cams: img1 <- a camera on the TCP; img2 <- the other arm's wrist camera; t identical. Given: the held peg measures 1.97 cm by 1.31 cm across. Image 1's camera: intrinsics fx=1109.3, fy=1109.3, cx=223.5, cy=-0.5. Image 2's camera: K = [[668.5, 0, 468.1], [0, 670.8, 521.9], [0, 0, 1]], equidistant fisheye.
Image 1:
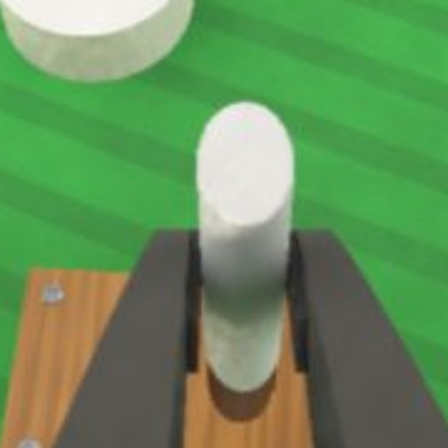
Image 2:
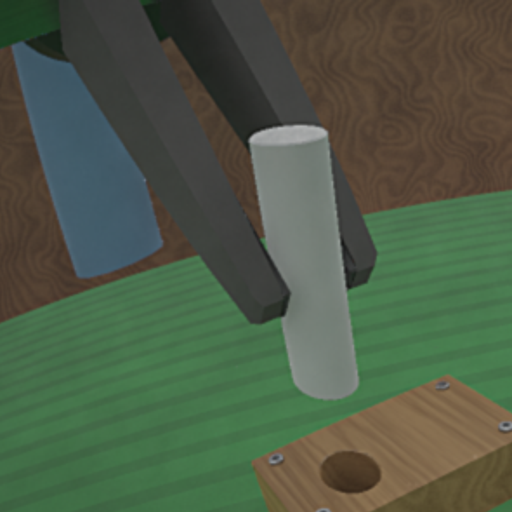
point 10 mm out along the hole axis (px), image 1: (242,352)
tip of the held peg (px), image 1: (242,336)
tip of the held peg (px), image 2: (325,379)
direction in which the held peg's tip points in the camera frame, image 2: [0.02, 0.70, 0.72]

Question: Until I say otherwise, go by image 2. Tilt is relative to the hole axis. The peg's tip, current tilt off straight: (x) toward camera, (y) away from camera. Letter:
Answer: y

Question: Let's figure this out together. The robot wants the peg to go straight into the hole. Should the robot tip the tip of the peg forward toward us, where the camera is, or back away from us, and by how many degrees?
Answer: Forward toward us, 6.0 degrees.
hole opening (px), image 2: (349,470)
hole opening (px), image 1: (241,368)

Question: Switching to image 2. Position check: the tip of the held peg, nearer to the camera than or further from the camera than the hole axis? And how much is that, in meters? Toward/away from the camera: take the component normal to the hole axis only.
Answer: 0.002 m further

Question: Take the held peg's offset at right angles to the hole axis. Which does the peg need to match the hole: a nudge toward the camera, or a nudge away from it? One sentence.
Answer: It needs a nudge toward the camera.
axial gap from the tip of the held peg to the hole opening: 0.024 m
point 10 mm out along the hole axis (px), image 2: (341,435)

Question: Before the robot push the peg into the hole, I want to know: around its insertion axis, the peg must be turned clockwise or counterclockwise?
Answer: Clockwise

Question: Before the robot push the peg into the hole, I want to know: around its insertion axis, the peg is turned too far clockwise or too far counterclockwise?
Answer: Too far counterclockwise
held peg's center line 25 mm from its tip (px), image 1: (243,267)
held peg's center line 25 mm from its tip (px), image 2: (308,278)
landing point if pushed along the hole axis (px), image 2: (346,467)
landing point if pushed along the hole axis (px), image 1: (240,376)
